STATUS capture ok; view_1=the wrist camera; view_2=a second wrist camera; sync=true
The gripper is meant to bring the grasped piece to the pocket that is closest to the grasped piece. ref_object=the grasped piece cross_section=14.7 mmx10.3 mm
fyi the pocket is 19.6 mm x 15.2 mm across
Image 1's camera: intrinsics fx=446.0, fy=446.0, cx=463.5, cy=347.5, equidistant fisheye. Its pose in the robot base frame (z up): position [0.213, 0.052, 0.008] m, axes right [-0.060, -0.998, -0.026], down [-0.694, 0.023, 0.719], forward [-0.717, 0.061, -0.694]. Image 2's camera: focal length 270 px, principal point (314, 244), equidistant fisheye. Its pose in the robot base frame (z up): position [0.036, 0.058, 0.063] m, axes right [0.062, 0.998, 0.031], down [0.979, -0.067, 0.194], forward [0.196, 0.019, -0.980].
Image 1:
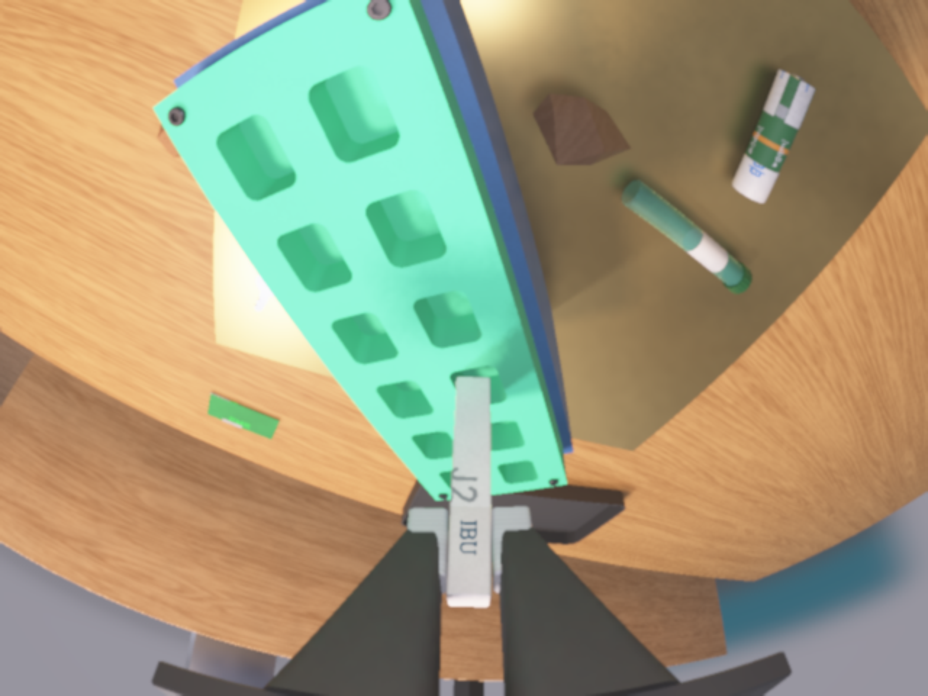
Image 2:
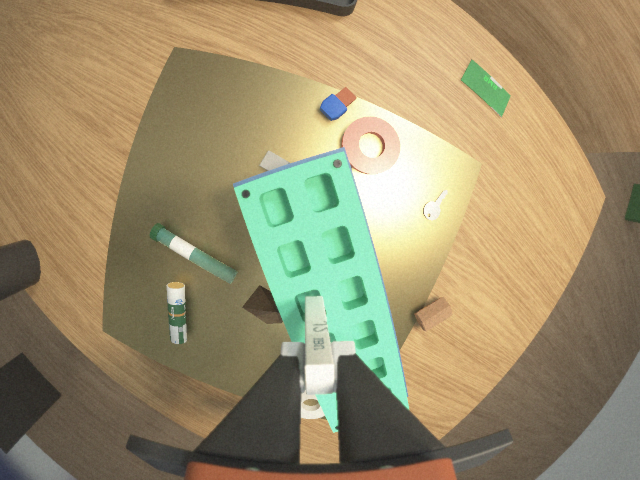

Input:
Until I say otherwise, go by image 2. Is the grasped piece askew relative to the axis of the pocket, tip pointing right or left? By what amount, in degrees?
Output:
left, 0.1°

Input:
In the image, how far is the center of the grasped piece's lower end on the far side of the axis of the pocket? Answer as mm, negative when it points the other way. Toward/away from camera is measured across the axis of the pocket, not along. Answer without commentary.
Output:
0.2

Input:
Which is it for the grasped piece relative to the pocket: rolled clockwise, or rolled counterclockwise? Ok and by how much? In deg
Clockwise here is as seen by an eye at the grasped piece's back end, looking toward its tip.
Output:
clockwise, 16.9°

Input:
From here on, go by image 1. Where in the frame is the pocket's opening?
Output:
(479, 387)

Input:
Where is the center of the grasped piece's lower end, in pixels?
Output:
(473, 391)

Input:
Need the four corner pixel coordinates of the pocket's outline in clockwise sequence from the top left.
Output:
(446, 372), (494, 363), (509, 401), (465, 409)

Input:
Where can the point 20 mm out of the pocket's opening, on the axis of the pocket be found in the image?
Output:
(478, 440)

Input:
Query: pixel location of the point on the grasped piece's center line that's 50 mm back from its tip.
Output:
(470, 542)

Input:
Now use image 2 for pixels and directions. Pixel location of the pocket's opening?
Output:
(310, 306)

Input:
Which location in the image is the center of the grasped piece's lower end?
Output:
(314, 307)

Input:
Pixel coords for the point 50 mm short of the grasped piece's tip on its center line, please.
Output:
(317, 356)

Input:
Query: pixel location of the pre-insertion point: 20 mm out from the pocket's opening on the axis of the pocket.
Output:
(311, 322)

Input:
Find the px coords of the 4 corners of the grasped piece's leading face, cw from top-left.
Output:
(304, 296), (322, 295), (323, 318), (305, 319)

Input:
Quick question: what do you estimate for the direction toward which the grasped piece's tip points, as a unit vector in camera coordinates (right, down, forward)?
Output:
[-0.03, -0.19, 0.98]

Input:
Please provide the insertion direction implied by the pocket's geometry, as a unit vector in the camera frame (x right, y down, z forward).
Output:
[-0.03, -0.19, 0.98]

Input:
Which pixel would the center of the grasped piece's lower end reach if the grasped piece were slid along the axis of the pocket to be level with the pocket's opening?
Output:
(314, 306)

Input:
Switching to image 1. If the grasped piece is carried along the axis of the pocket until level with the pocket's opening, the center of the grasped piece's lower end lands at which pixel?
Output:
(473, 387)
